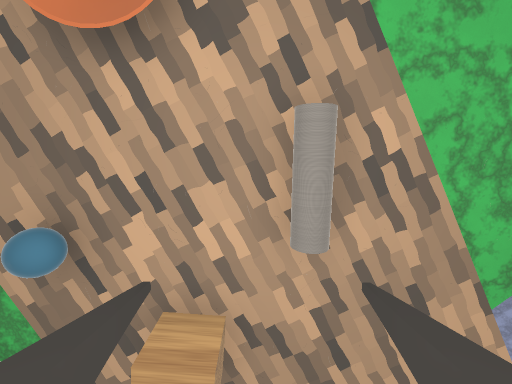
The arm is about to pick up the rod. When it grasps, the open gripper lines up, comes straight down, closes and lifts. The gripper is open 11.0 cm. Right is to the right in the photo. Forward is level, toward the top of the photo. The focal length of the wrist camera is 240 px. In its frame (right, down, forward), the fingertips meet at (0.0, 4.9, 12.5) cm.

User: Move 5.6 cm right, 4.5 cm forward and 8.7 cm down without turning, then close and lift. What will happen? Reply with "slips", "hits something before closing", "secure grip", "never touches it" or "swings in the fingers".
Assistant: secure grip
